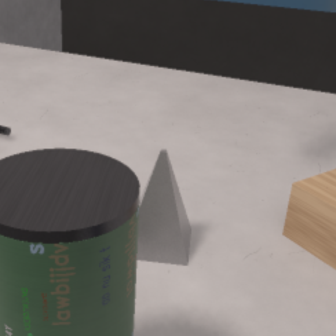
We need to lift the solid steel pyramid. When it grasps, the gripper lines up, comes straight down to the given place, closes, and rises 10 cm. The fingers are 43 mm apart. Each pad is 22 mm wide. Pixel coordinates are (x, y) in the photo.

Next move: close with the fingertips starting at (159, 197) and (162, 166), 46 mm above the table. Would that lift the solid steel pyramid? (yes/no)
yes
